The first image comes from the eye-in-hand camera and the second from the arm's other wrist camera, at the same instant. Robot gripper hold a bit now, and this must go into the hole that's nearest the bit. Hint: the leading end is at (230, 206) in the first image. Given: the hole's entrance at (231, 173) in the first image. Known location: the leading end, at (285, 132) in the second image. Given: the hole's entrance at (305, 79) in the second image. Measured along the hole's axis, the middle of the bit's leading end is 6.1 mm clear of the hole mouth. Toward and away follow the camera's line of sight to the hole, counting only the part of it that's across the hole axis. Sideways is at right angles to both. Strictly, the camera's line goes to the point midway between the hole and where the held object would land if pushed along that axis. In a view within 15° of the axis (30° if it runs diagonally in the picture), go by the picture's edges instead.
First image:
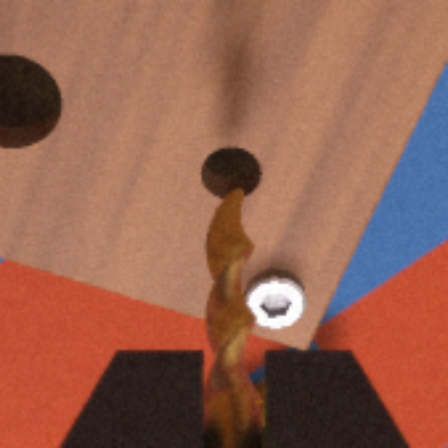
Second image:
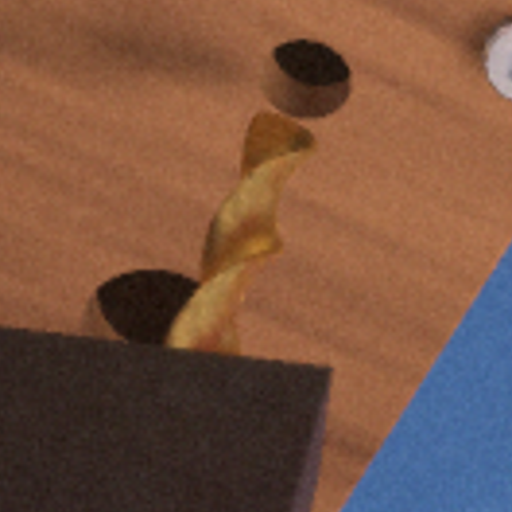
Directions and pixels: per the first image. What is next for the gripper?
It's lined up and straight, so guide it straight in.
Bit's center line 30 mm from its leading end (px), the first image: (232, 409)
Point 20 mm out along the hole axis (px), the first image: (231, 292)
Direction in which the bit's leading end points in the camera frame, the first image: [-0.01, -0.53, 0.85]
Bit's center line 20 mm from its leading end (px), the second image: (214, 326)
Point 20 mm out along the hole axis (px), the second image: (239, 261)
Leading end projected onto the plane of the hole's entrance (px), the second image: (304, 81)
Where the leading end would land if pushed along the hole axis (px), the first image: (230, 173)
